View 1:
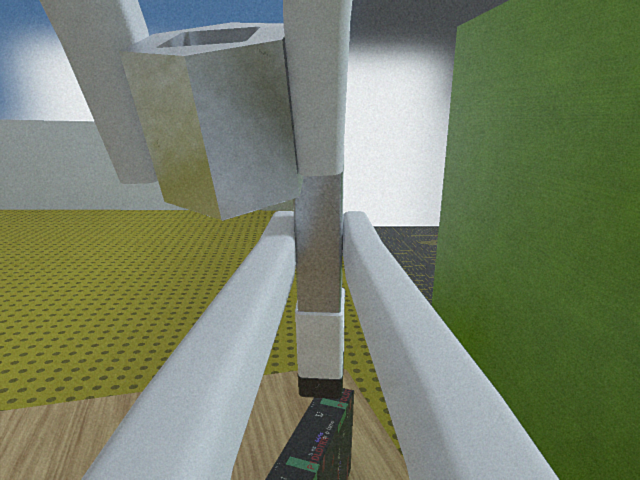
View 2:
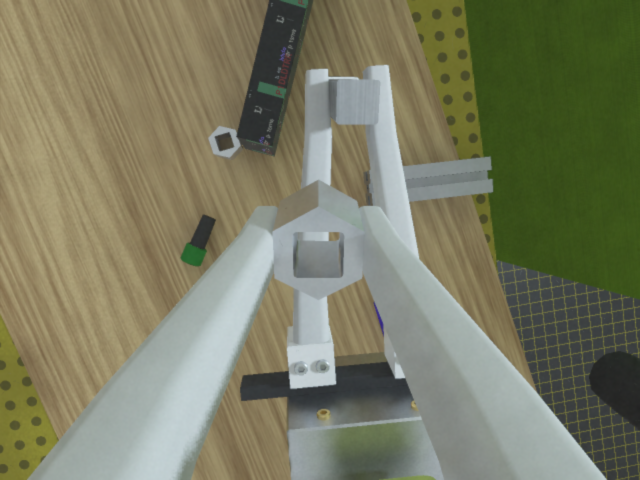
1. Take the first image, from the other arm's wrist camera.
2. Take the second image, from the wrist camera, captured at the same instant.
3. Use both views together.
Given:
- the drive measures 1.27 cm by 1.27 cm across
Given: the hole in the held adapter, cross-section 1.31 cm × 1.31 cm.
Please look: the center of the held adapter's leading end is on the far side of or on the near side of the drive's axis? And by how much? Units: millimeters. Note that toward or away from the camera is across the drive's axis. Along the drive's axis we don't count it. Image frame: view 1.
32.5 mm to the near side
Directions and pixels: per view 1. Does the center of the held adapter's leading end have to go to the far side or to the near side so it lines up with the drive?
Far side
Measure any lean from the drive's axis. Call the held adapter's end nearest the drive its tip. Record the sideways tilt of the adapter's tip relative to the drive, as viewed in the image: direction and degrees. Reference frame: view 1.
Right, 4°
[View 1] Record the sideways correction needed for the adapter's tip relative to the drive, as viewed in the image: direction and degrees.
Left, 4°
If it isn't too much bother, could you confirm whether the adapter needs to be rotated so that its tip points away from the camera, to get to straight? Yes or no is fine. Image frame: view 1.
No
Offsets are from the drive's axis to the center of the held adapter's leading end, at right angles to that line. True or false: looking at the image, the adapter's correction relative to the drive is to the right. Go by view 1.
True
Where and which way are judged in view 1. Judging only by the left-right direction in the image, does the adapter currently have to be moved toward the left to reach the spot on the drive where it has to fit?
No
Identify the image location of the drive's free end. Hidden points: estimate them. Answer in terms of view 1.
(318, 151)
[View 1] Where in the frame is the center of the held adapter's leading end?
(239, 182)
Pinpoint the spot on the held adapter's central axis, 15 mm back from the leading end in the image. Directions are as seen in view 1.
(223, 99)
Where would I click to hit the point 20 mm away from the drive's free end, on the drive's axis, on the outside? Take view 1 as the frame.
(317, 67)
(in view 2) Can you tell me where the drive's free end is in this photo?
(358, 102)
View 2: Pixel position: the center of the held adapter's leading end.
(318, 221)
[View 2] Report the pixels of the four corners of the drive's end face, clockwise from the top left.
(337, 79), (380, 79), (378, 124), (336, 124)
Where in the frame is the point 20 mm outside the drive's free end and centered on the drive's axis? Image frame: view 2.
(369, 106)
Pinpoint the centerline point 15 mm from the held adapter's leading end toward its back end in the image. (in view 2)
(318, 240)
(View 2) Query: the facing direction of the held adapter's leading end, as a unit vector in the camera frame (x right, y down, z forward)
[0.00, -0.40, 0.92]
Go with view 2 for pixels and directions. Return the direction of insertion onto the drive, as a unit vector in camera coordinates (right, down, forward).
[-0.06, -0.34, 0.94]
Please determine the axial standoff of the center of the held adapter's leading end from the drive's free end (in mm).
6.0
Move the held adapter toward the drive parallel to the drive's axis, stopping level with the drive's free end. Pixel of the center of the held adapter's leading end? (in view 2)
(317, 215)
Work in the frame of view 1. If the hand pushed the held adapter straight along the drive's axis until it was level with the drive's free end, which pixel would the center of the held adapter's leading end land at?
(242, 212)
